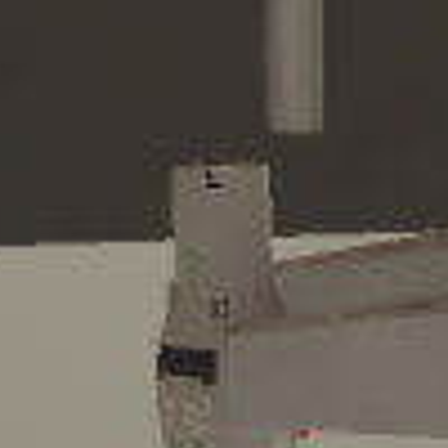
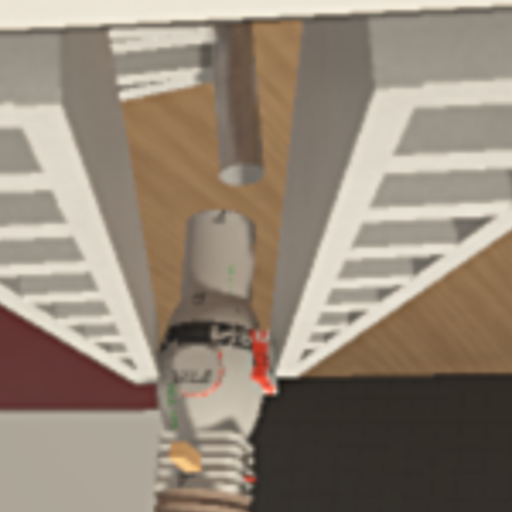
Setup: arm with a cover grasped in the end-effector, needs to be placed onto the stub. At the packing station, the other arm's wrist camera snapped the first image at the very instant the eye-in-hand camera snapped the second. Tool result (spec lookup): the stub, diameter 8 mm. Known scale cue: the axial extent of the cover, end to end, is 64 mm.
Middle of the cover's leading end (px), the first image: [220, 165]
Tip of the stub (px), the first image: [294, 129]
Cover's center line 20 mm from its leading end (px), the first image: [226, 316]
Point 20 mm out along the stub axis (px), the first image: [294, 270]
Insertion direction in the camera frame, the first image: [0.00, -1.00, -0.01]
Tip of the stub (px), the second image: [242, 175]
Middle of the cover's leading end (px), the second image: [221, 224]
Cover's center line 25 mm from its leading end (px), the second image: [212, 350]
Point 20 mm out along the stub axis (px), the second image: [250, 279]
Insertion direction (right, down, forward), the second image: [-0.06, -0.95, 0.29]
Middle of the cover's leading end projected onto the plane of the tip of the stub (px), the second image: [220, 205]
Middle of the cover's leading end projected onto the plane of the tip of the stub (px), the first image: [220, 136]
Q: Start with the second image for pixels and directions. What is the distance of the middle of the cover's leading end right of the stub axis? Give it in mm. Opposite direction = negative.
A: -4.5
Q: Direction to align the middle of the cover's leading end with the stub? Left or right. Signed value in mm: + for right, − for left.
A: 4.5
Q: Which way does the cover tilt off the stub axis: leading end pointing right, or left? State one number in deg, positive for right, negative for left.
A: 7
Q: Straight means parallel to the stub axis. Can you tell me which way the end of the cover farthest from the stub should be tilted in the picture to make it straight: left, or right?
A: Right
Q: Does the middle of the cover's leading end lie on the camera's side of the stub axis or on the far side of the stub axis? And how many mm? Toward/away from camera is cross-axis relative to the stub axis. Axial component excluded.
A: 12.0 mm to the far side
